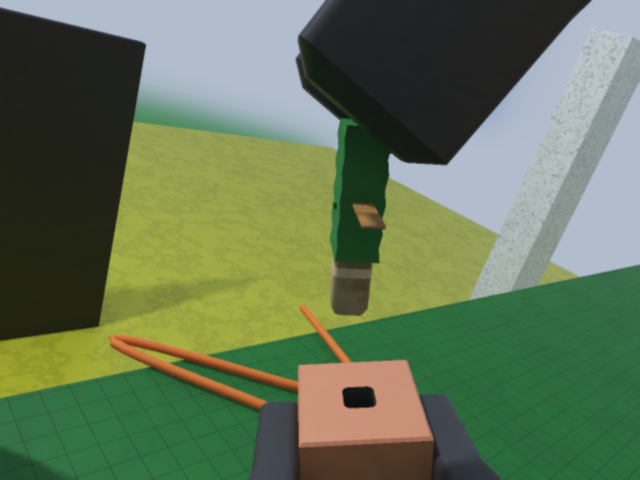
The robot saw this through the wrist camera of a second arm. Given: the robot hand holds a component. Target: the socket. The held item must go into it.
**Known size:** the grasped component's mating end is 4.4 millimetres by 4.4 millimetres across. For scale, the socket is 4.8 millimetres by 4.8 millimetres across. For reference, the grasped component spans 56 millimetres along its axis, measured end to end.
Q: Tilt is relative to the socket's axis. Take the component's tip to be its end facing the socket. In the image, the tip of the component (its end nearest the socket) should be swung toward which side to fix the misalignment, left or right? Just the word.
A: right
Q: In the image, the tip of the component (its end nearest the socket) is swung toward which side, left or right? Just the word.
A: left
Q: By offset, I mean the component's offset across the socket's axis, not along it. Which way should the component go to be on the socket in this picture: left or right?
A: right
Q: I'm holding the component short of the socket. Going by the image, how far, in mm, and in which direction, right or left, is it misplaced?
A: 1.5 mm, left
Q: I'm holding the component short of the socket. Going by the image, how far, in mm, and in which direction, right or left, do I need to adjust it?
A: 1.5 mm, right
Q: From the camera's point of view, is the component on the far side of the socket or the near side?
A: The near side
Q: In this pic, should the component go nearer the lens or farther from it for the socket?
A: Farther
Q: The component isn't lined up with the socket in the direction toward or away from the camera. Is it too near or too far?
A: Too near
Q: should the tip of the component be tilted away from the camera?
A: yes
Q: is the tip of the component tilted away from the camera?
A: no
